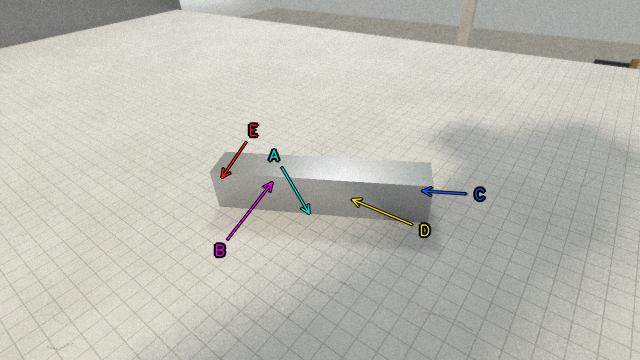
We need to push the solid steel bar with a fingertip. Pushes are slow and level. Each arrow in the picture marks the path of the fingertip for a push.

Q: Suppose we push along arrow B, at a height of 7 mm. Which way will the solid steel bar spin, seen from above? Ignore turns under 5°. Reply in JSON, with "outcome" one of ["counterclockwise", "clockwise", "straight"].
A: {"outcome": "clockwise"}

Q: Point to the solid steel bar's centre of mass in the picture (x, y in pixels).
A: [320, 185]
